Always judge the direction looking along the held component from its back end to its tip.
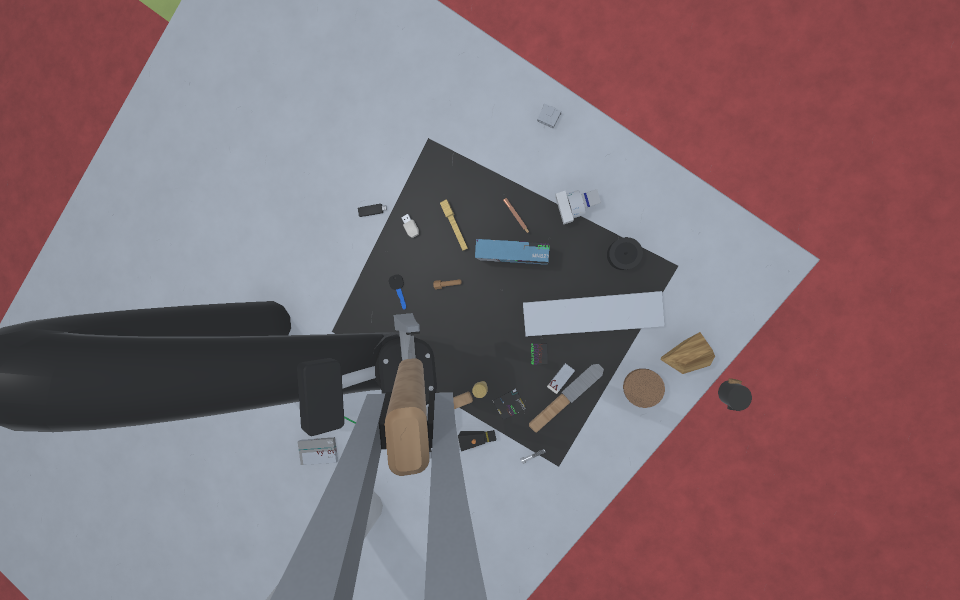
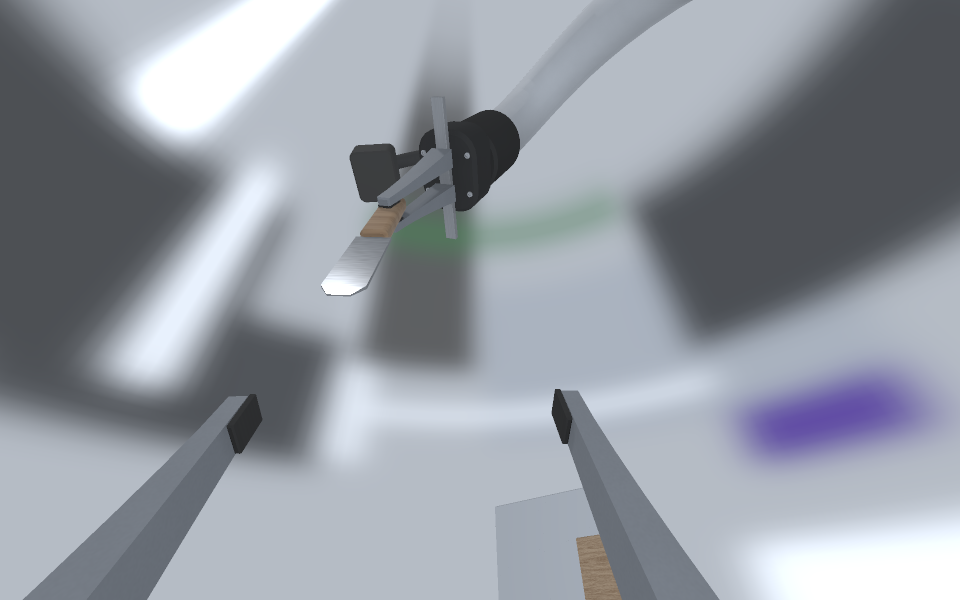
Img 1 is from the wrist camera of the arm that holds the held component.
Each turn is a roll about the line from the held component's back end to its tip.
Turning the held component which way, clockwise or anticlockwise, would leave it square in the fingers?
Clockwise
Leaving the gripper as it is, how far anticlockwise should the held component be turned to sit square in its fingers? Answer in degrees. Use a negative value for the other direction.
-4
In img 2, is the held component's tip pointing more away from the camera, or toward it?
Toward
